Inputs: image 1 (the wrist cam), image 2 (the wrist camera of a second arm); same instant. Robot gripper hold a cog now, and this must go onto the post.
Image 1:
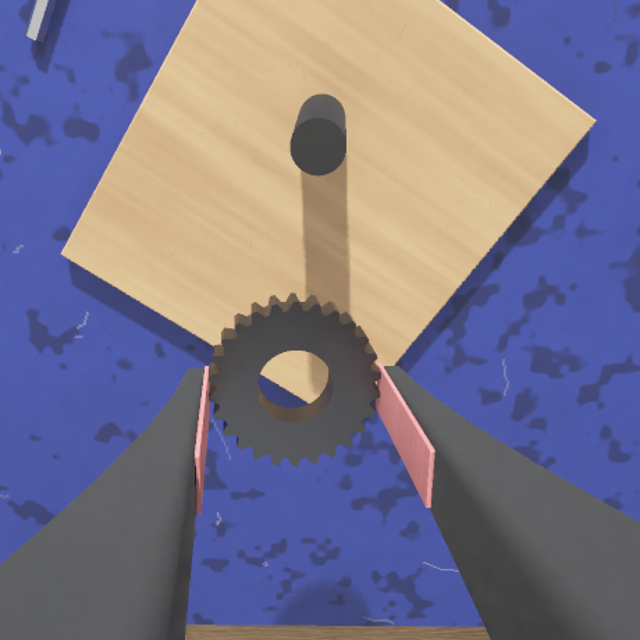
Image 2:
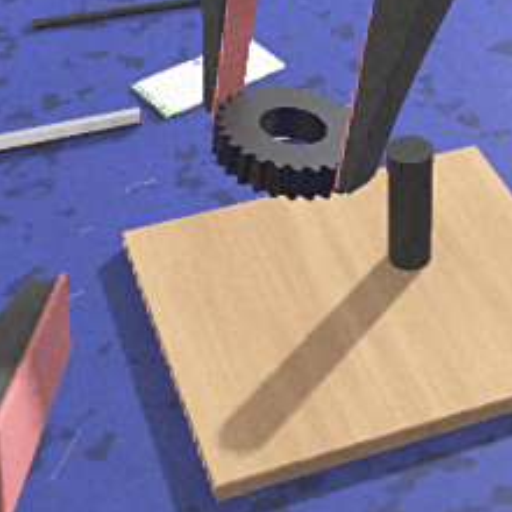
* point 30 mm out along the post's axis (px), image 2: [410, 39]
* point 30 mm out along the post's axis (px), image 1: [313, 184]

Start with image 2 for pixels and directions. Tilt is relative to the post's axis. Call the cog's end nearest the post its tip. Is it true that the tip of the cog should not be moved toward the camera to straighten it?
Yes

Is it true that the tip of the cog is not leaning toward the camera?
No
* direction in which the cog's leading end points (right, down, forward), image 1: [-0.08, -0.29, 0.95]
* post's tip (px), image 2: [410, 149]
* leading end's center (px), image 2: [288, 155]
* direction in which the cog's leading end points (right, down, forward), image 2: [-0.17, 0.78, 0.60]
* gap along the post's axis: 21 mm
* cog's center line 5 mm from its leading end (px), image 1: [294, 382]
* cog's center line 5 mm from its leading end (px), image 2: [291, 135]
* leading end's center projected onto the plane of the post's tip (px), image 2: [294, 231]

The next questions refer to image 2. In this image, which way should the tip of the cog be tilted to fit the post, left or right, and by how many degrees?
Right, 12 degrees
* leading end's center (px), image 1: [292, 374]
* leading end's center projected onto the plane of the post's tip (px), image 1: [297, 329]
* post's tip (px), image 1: [318, 147]

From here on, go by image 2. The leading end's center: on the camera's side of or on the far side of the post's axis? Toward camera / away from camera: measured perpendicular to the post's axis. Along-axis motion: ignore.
camera's side

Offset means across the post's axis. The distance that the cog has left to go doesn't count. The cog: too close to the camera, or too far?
Too close
